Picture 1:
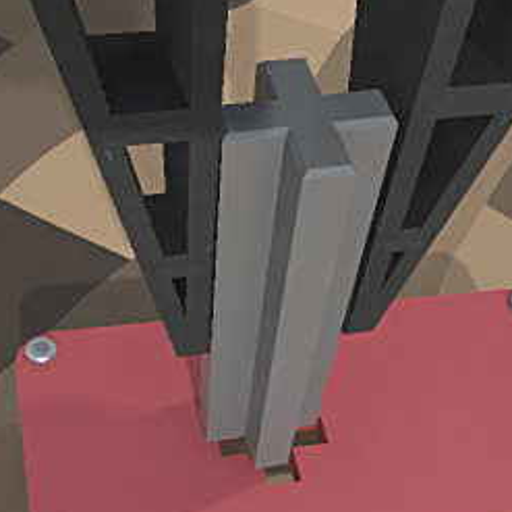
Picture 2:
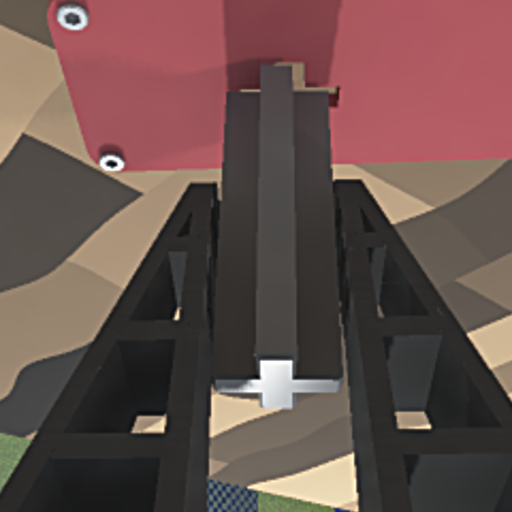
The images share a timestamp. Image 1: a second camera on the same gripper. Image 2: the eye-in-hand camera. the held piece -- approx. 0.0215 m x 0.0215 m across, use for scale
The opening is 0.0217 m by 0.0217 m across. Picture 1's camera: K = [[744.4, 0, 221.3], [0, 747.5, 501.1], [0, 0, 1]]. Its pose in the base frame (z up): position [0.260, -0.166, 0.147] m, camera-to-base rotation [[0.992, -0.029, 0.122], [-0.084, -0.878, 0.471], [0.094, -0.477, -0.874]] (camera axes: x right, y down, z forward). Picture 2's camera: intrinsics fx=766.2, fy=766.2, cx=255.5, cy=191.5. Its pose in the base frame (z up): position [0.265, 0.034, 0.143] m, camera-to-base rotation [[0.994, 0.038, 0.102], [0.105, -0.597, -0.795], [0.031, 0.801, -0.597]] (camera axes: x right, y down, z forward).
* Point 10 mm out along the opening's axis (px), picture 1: (280, 405)
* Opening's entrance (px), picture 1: (271, 435)
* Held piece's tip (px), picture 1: (256, 421)
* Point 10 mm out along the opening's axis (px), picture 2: (292, 133)
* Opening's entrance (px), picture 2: (289, 99)
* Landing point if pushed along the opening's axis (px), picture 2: (276, 92)
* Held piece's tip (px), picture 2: (277, 99)
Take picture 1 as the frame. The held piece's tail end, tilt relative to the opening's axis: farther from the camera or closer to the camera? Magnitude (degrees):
1 degree closer
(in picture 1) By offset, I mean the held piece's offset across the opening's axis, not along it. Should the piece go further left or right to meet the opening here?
right
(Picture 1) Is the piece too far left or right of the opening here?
left
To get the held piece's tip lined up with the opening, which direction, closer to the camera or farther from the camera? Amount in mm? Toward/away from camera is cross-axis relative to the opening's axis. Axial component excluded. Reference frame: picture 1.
1 mm closer
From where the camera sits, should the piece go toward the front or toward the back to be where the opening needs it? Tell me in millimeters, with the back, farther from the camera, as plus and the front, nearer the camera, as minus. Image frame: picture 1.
-1 mm
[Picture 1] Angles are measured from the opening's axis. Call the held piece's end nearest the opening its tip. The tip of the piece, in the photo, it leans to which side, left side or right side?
right
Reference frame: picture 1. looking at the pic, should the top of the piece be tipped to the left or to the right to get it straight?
right
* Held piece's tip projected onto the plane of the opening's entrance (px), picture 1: (255, 427)
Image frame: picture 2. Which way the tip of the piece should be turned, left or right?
It should be turned to the left.
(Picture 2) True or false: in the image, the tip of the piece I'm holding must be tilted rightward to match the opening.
False
